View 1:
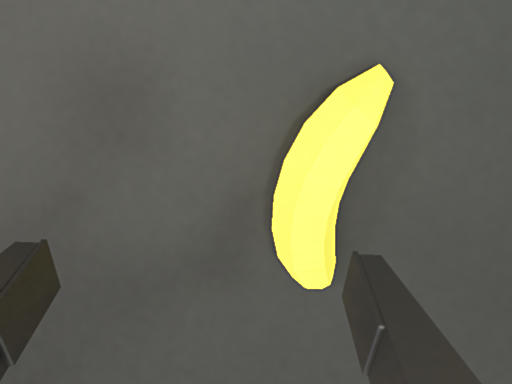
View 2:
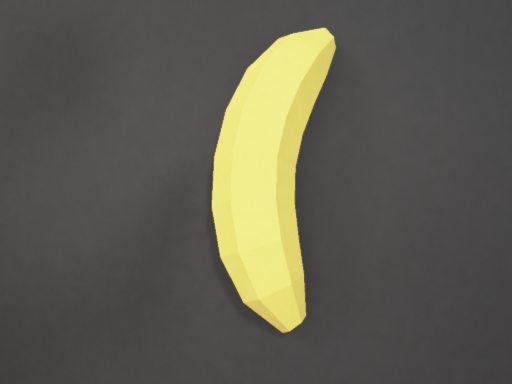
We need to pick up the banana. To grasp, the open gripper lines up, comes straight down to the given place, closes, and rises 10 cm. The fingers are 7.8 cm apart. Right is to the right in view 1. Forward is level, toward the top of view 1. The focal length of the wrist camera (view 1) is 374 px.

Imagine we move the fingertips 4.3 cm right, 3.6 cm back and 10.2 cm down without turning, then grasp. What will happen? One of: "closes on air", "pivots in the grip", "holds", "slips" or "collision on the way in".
holds
